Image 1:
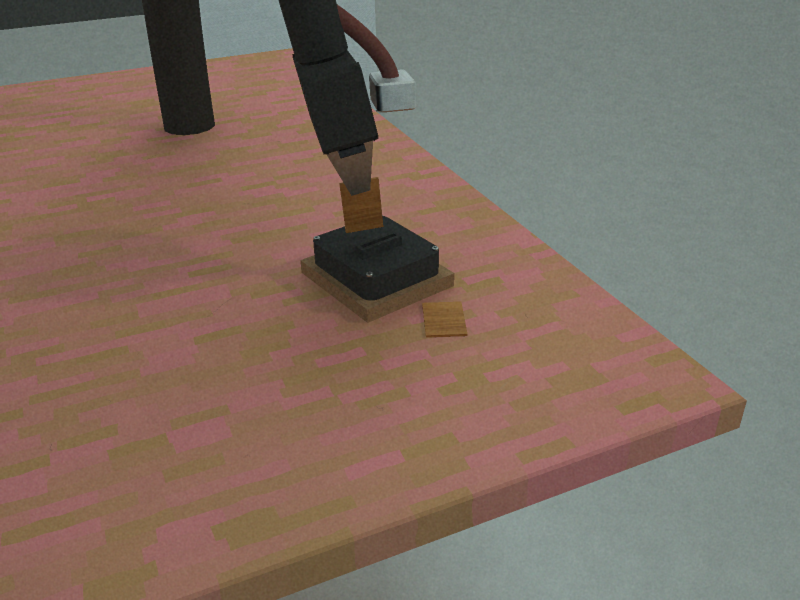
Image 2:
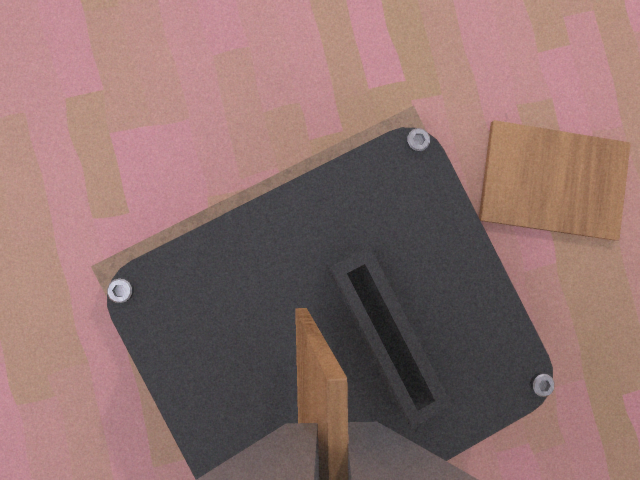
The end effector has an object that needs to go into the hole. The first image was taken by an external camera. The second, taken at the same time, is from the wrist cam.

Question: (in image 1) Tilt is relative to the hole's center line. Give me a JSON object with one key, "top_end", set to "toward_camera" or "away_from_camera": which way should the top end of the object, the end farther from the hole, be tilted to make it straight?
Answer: {"top_end": "away_from_camera"}
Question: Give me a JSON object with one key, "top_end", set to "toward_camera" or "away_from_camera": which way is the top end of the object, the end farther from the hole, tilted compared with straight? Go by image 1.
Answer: {"top_end": "toward_camera"}
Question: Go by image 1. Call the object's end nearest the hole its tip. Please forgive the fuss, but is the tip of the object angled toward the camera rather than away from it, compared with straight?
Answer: No
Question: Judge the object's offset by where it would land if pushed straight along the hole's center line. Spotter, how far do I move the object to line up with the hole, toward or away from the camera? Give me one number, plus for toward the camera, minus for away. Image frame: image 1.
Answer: +19.4 mm
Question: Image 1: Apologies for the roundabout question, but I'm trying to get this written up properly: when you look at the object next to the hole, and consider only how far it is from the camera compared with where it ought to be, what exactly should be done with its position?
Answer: Move it closer to the camera
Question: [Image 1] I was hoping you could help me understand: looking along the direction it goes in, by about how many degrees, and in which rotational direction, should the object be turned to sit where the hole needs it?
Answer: 26° counterclockwise
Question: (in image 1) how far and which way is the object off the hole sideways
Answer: 12.0 mm left
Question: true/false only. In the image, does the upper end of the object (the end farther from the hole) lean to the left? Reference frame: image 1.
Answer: true
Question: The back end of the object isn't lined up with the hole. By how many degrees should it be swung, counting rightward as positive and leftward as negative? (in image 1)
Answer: +3°
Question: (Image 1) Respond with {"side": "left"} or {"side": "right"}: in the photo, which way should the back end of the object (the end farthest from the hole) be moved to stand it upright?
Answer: {"side": "right"}
